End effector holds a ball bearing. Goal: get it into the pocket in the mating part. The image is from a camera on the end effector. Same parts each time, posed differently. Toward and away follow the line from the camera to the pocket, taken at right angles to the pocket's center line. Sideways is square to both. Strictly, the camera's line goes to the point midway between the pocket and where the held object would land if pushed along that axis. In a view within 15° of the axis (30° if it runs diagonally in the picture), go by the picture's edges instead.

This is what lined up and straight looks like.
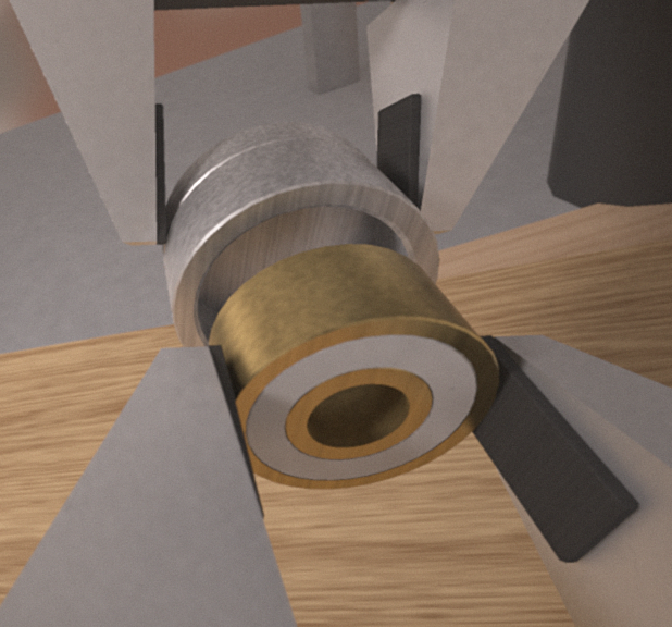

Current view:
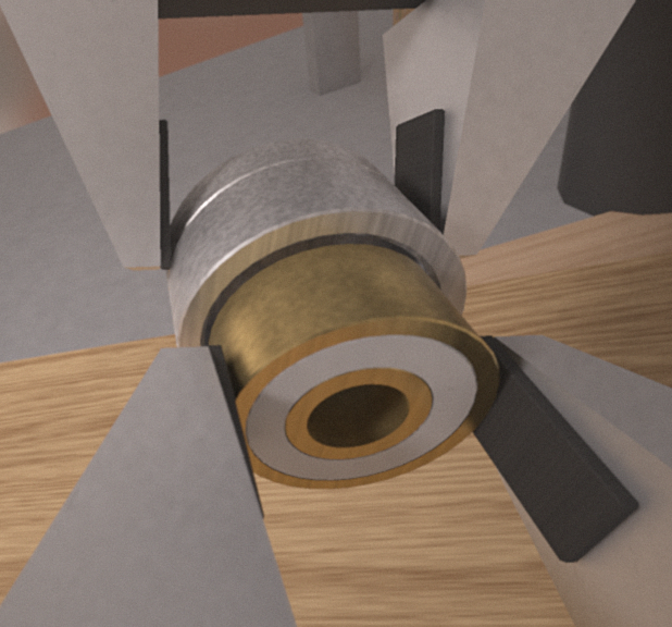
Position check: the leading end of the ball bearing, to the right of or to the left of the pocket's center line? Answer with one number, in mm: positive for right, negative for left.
0

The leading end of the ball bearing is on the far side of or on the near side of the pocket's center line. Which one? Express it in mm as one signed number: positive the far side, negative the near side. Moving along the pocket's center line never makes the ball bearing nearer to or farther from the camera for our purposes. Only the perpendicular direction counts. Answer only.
0
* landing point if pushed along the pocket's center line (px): (317, 333)

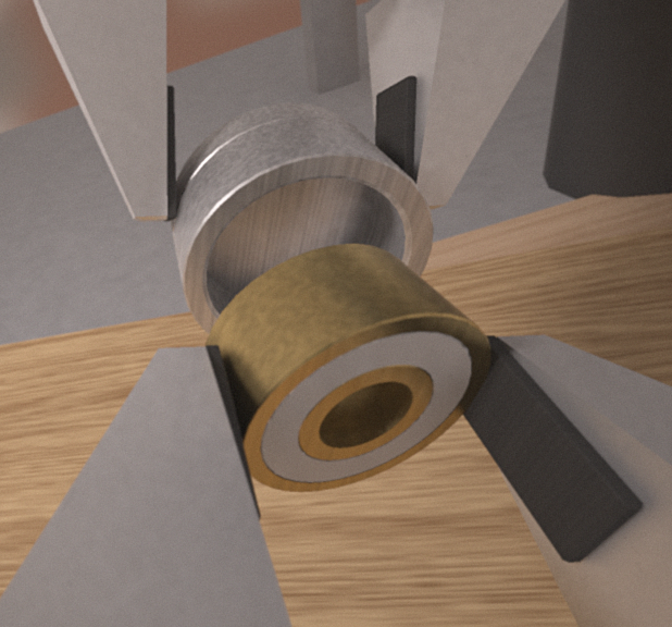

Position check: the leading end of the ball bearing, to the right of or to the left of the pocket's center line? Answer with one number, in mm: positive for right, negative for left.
-5
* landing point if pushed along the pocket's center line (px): (279, 275)

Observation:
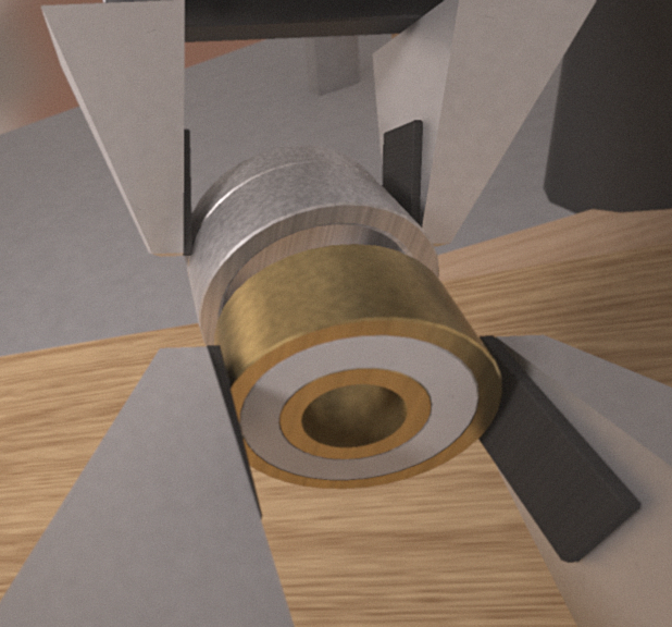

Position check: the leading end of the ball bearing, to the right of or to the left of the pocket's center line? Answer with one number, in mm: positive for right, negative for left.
-1

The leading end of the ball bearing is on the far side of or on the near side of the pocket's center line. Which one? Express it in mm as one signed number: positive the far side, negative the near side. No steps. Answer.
-10
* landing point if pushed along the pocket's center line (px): (297, 278)

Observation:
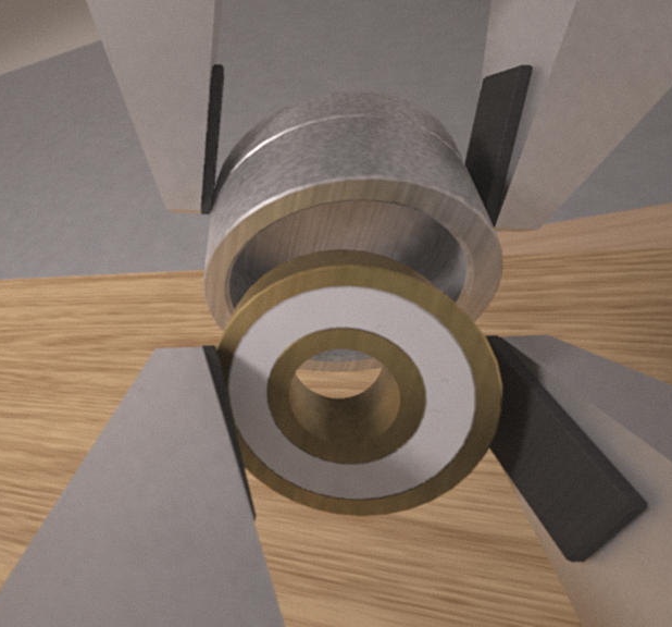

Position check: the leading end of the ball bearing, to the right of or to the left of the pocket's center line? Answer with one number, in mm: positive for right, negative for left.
-2

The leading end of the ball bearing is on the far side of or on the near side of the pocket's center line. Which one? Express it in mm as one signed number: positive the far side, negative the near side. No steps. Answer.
5

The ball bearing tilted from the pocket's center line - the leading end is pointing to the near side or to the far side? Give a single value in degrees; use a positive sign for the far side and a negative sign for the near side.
34
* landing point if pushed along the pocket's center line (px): (331, 312)

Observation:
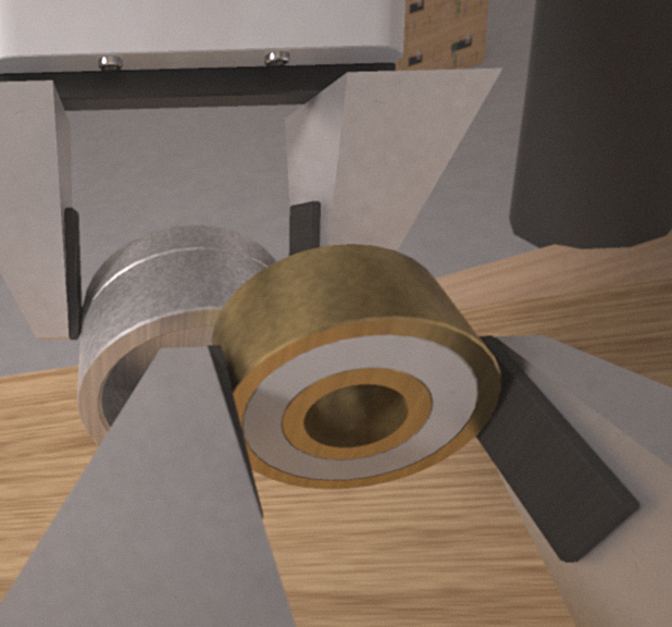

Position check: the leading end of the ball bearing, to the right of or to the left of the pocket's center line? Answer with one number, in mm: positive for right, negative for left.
26

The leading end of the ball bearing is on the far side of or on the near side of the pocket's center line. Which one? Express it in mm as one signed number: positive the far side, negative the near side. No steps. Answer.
-11
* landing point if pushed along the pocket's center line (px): (321, 333)

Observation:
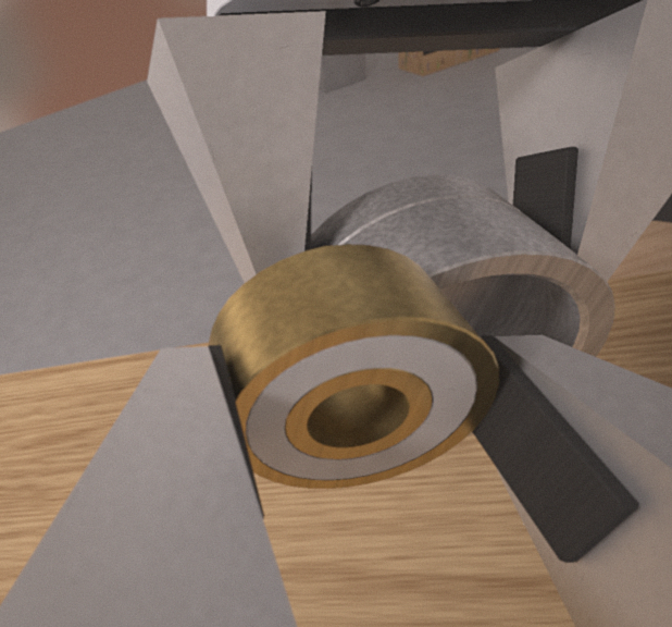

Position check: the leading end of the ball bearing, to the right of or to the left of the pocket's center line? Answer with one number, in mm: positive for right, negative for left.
-19

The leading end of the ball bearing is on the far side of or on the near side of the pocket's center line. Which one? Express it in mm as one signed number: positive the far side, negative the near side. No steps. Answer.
-25

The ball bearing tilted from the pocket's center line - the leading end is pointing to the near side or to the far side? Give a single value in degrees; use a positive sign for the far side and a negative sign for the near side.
0
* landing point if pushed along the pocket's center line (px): (318, 336)
